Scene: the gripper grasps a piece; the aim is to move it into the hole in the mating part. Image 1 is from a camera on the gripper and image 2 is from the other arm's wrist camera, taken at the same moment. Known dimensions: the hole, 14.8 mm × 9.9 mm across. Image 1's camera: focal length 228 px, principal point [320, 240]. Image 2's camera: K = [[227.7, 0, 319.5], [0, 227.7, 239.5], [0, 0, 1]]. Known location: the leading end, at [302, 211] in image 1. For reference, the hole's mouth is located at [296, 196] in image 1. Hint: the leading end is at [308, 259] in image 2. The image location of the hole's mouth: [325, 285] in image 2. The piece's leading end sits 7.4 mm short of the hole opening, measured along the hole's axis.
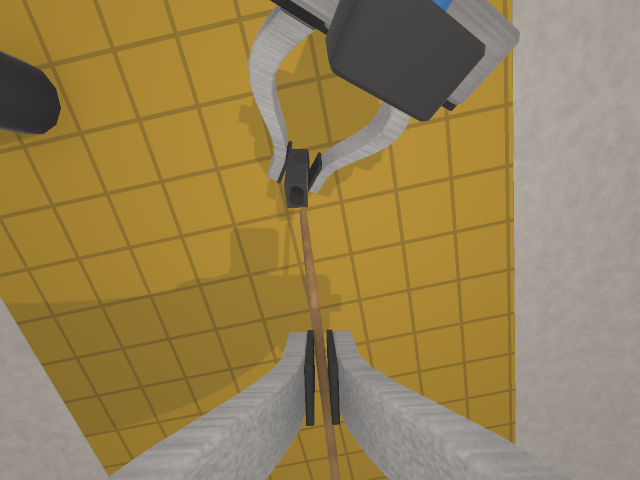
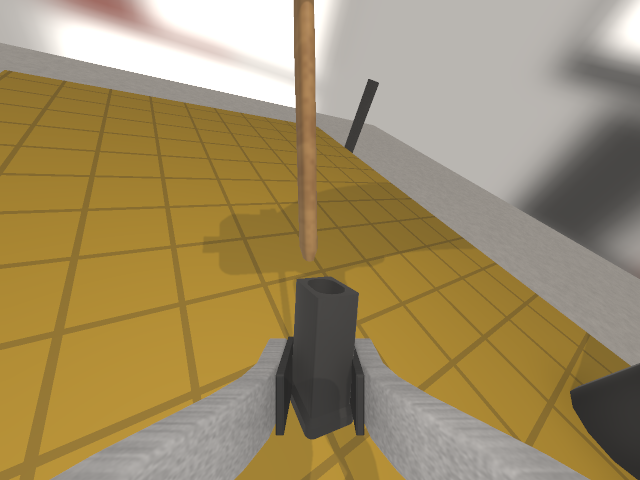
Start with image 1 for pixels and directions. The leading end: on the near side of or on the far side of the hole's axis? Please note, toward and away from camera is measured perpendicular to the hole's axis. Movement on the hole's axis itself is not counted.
far side
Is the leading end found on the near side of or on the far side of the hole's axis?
far side
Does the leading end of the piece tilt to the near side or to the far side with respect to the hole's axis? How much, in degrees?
far side, 3°
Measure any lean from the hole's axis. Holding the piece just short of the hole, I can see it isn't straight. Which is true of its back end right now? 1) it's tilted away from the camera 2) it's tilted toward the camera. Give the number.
2
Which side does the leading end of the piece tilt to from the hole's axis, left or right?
left
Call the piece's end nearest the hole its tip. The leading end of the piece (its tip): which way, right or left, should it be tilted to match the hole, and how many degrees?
Right, 5°
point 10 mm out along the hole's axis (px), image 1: [295, 206]
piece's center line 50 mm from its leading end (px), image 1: [310, 277]
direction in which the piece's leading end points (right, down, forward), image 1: [-0.13, -0.70, 0.70]
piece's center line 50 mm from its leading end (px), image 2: [305, 89]
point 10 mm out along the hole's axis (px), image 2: [327, 254]
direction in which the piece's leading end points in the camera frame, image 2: [0.01, 0.98, 0.20]
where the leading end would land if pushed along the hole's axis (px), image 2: [307, 280]
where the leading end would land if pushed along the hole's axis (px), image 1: [302, 204]
